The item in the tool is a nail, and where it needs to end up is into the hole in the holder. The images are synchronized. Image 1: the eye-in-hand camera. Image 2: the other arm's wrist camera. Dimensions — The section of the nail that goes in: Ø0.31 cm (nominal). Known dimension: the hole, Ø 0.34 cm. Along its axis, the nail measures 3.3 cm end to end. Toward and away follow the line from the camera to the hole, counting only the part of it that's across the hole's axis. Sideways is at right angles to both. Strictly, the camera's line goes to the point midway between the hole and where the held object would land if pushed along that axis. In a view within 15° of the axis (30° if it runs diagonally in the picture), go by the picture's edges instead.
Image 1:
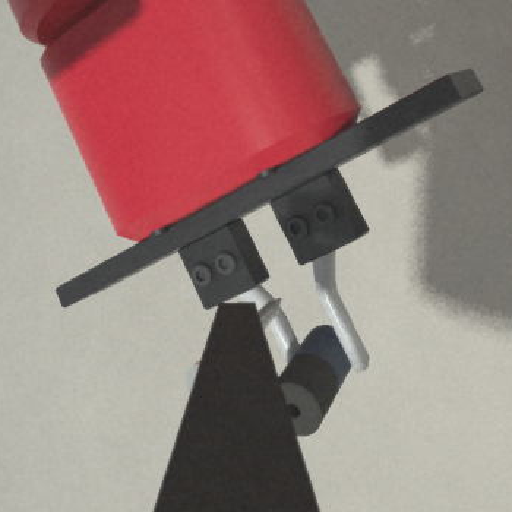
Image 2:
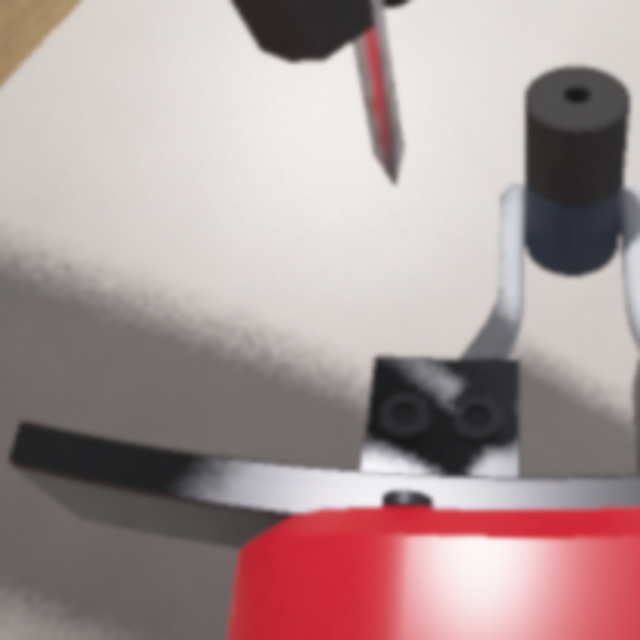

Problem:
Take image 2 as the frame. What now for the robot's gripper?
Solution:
Swing the nail's rear end 3° further from the camera, pivoting on its leading end. Shift the nail 19.1 mm to the right and 24.7 mm further from the camera. Then push it straight in.

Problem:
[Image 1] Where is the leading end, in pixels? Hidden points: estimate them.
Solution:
(280, 298)

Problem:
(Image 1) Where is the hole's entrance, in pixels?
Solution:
(293, 410)

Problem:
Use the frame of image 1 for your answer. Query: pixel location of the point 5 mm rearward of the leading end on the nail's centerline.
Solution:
(270, 309)

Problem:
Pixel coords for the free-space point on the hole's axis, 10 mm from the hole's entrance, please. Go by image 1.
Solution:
(275, 439)

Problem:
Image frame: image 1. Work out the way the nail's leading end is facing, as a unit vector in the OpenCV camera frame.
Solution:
[0.40, -0.14, 0.90]

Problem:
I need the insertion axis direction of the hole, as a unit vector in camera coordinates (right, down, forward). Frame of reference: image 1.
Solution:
[0.40, -0.20, 0.90]

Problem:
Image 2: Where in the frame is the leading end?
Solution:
(394, 184)

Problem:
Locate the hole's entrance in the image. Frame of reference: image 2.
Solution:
(577, 94)

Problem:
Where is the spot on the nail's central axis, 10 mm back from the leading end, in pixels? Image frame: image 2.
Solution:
(380, 103)

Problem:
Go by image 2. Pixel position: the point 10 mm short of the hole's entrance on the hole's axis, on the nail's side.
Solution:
(579, 25)

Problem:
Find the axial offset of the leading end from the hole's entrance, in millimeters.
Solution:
9.2 mm

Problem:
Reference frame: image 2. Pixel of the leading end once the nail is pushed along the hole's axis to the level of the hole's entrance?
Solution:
(403, 251)

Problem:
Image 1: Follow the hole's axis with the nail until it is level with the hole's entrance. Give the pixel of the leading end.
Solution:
(296, 278)
